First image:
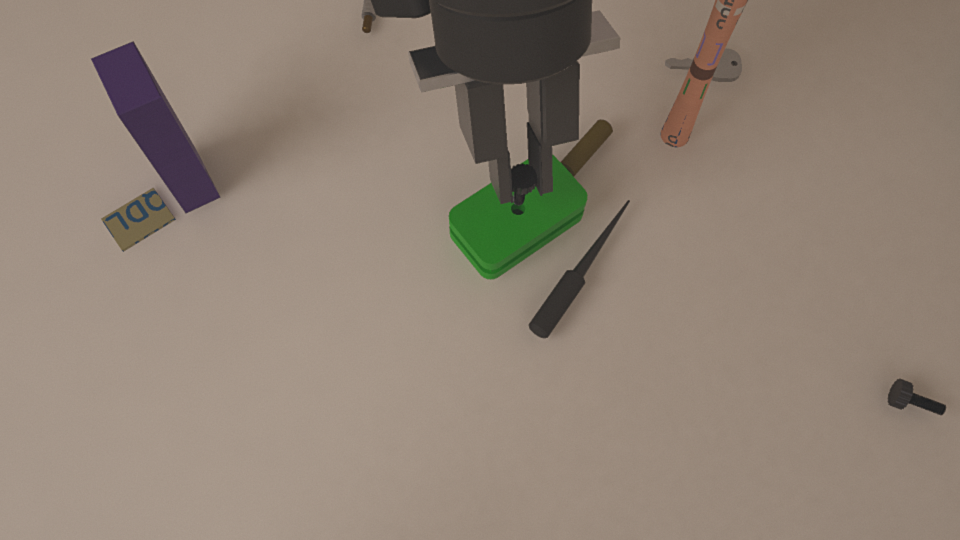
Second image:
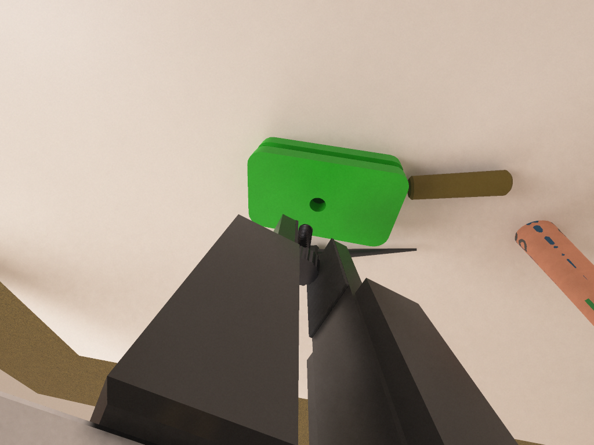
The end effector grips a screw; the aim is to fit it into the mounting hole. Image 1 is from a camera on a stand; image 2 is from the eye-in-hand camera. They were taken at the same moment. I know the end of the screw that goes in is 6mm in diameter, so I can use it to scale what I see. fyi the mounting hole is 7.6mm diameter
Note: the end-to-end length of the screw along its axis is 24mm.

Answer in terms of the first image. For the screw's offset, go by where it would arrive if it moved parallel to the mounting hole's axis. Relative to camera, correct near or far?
Far
